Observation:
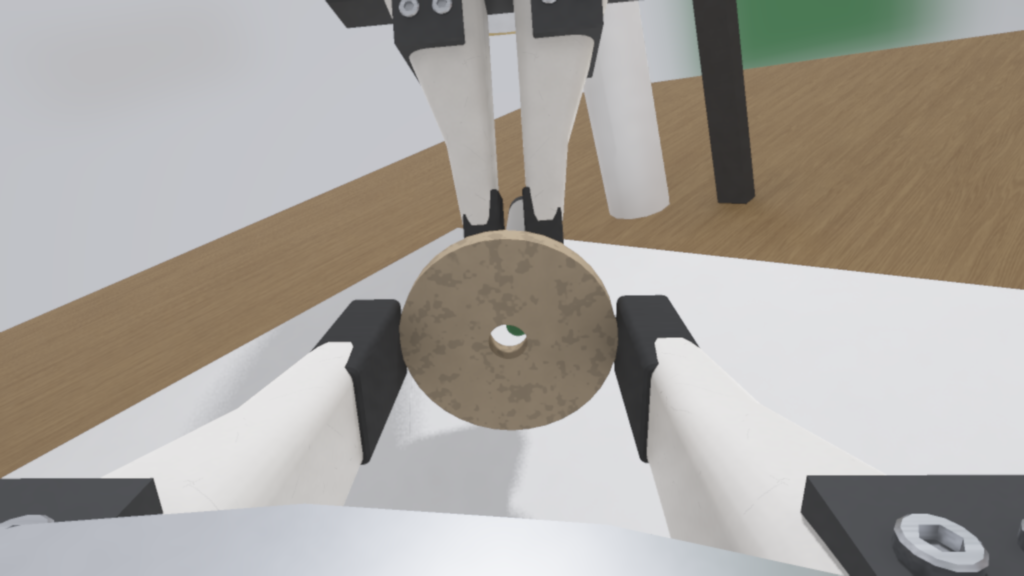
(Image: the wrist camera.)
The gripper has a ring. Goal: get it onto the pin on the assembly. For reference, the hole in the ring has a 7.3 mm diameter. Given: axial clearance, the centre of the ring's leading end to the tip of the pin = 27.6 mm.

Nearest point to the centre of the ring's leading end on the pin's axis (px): (514, 385)

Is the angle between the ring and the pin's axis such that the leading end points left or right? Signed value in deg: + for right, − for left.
0

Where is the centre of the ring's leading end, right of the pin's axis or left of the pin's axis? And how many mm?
1.9 mm left

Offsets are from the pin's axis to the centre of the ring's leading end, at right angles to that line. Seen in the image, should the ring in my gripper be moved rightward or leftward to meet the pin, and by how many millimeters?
Rightward, 1.9 mm
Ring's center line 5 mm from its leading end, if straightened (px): (508, 340)

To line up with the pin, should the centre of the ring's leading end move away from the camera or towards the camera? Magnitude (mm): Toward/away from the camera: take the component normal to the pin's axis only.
12.5 mm away

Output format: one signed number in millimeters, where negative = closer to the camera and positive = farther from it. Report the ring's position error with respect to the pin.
-12.5
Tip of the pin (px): (517, 327)
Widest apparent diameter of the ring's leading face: 209 px
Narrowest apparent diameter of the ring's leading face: 184 px
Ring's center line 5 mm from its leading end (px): (507, 342)
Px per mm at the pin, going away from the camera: 3.7
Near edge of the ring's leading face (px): (515, 230)
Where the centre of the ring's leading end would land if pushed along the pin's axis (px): (513, 279)
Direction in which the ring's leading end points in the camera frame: [0.04, -0.41, 0.91]

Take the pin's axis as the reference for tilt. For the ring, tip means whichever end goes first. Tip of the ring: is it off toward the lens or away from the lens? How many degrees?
Toward the lens, 3°

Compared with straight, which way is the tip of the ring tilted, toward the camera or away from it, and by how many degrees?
Toward the camera, 3°
